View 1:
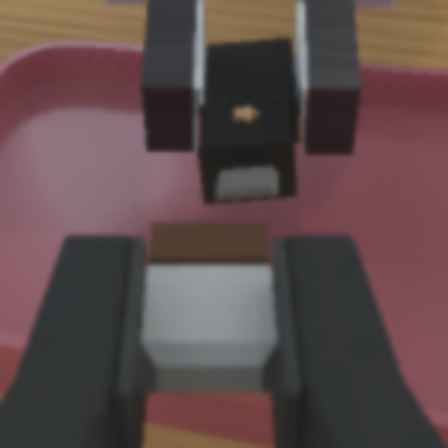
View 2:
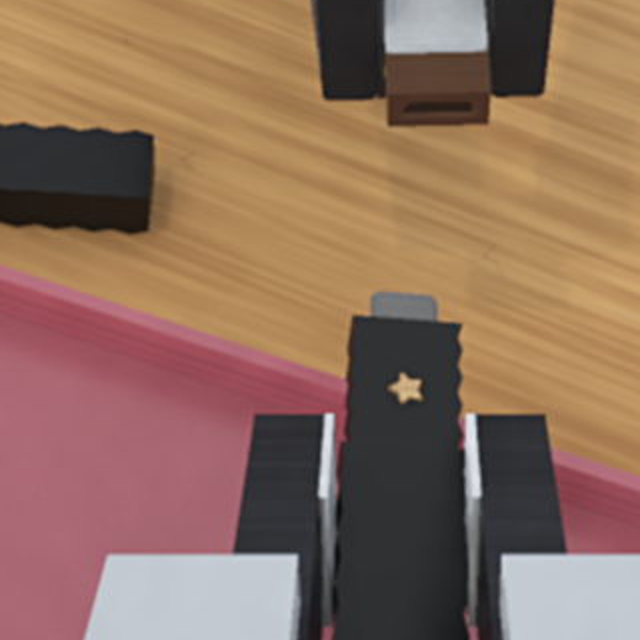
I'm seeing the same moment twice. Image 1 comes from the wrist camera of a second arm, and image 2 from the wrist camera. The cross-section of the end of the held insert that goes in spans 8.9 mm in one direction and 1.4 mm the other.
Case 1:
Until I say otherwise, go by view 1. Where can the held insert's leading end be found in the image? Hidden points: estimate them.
(246, 193)
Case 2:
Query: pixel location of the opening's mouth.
(209, 245)
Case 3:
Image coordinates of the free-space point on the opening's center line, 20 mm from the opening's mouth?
(209, 162)
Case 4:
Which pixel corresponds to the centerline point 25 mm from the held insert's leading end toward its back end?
(249, 120)
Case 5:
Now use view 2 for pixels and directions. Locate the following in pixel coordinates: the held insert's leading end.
(404, 295)
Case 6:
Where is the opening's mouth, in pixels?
(438, 109)
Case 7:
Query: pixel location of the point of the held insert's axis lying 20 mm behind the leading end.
(402, 430)
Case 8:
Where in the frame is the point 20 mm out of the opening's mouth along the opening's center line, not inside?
(445, 226)
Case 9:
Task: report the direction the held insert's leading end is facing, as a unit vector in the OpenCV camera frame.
[0.02, -0.89, 0.45]
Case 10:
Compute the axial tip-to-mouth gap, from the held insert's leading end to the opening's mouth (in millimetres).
25.0
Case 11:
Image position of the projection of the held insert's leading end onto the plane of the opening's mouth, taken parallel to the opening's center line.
(399, 150)
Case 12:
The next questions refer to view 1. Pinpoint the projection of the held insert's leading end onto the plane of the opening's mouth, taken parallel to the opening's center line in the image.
(252, 300)
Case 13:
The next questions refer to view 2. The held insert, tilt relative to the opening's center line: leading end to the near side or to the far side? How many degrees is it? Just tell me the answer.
3.2 deg to the near side
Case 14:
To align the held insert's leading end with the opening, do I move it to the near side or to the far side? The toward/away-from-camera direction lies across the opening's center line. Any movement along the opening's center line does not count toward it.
Near side
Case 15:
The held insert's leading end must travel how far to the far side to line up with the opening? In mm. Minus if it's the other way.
-7.5
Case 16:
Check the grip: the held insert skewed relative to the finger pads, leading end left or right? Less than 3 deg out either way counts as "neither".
neither
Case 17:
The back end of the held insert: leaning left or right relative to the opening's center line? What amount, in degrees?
2.8 deg left
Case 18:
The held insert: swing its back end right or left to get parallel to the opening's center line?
Right
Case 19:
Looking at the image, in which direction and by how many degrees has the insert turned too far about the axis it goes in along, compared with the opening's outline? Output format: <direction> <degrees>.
clockwise 6.5
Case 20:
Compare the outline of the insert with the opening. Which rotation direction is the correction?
Counterclockwise
